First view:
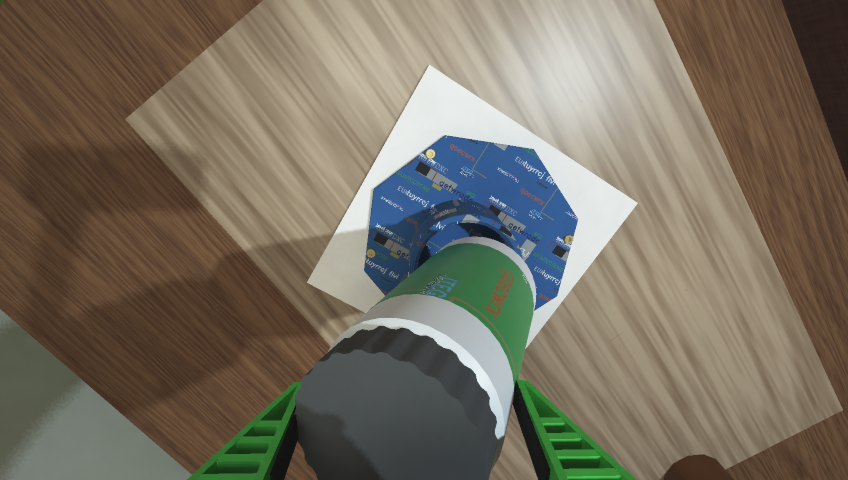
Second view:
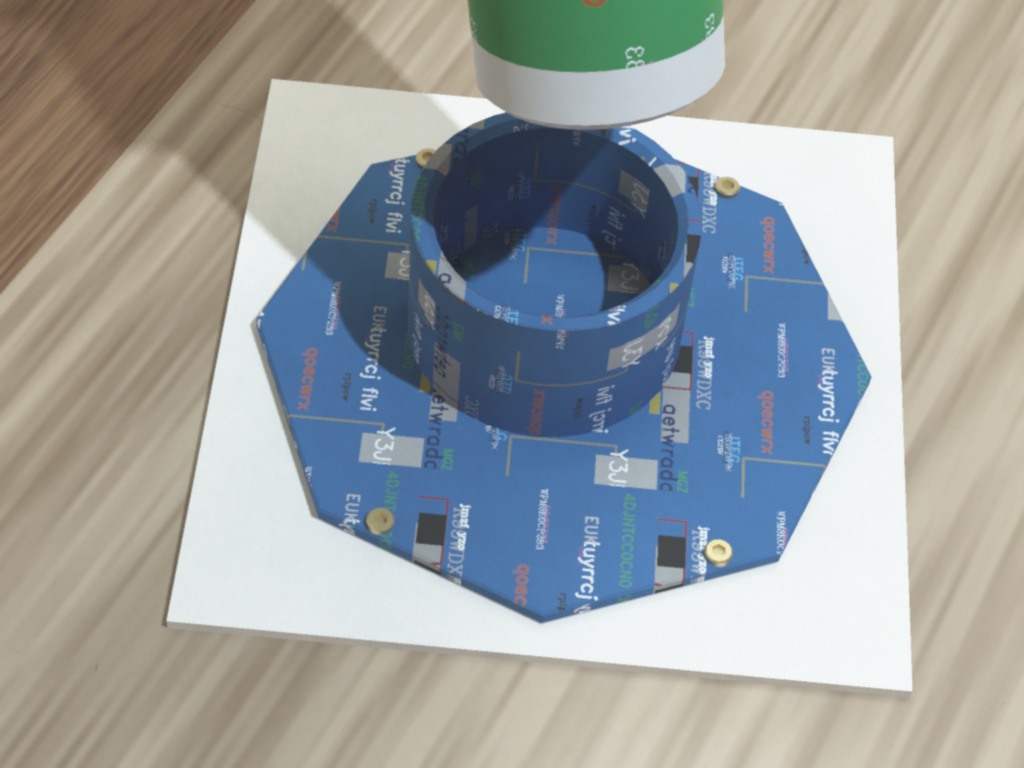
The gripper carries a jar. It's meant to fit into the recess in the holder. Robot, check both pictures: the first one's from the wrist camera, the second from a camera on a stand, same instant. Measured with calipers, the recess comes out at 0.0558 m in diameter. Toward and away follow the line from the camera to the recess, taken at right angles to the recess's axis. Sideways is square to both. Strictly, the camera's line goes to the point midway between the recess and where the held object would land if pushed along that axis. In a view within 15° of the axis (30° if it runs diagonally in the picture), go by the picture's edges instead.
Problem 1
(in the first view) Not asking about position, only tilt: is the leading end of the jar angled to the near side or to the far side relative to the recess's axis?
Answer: Far side

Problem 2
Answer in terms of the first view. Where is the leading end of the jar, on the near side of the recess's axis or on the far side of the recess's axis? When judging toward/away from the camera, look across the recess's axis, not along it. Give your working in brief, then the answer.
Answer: The first view: leading end at (478, 289), recess at (466, 270)
The second view: leading end at (600, 76), recess at (556, 213)
Let g be the gap along the axis, d the offset away from the first view's camera, and s the offset to the right in the first view
s ≈ 2.7 mm
In the first view it looks 10.5 mm out along the axis: 0.39 g + 0.92 d - 0.01 s = 10.5
In the second view it looks 29.7 mm out along the axis: 0.65 g - 0.6 d - 0.46 s = 29.7
Solving: g = 41.8 mm, d = -6.3 mm
=> Near side

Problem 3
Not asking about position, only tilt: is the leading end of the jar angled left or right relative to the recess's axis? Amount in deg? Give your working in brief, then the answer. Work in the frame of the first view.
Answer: Leading end at (478, 289)
50 mm back along its center line: (448, 339)
If it were straight, that would be at (501, 349)
The difference has a component of 46.7 px left
At about 2.83 px/mm, that's 46.7 / 2.83 = 16.5 mm
Its rear end leans asin(16.5 / 50) = 19° that way, so its leading end points right
=> Right, 19°

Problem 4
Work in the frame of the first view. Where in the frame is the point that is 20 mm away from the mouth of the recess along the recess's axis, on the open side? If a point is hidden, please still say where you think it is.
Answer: (471, 284)

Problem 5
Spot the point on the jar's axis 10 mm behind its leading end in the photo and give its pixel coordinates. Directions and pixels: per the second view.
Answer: (597, 32)

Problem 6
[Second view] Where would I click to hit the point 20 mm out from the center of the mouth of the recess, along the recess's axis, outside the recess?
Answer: (563, 154)

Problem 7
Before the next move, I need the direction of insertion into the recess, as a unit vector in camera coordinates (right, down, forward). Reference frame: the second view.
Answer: [-0.05, 0.58, 0.81]

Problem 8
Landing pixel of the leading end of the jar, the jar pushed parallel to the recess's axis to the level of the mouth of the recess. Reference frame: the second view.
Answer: (584, 205)

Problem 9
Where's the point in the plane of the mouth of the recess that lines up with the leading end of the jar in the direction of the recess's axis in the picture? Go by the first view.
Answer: (467, 259)
